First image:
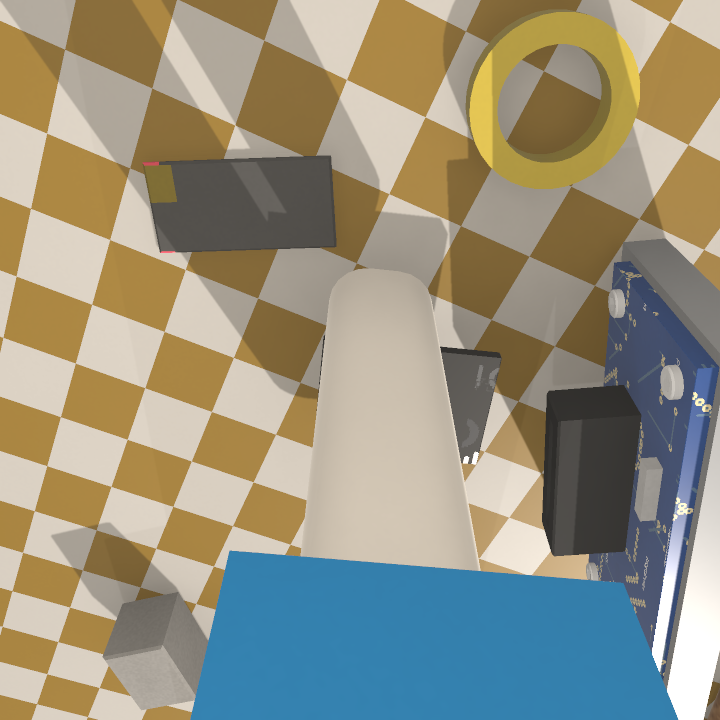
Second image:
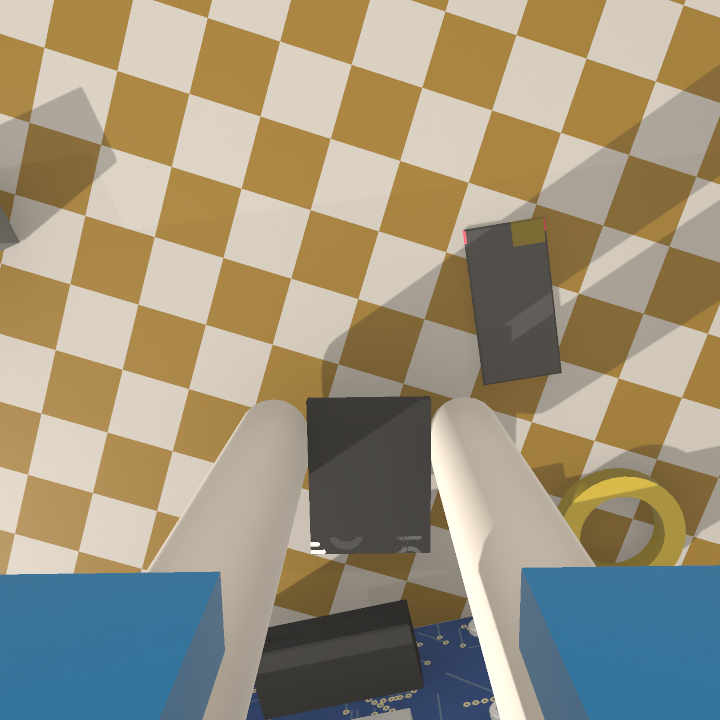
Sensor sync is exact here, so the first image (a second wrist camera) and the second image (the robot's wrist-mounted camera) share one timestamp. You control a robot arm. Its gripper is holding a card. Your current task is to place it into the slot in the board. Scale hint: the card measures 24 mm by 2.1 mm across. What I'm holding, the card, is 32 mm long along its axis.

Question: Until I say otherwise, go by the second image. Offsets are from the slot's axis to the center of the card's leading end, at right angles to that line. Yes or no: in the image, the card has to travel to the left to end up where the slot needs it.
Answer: Yes
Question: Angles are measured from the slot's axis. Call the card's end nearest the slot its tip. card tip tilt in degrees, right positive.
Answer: -12
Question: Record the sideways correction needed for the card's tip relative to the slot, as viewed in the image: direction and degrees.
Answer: Right, 12°
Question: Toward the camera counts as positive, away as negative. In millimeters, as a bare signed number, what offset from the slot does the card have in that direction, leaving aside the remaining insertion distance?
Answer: -5.7
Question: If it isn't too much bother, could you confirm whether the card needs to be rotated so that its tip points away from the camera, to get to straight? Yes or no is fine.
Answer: No
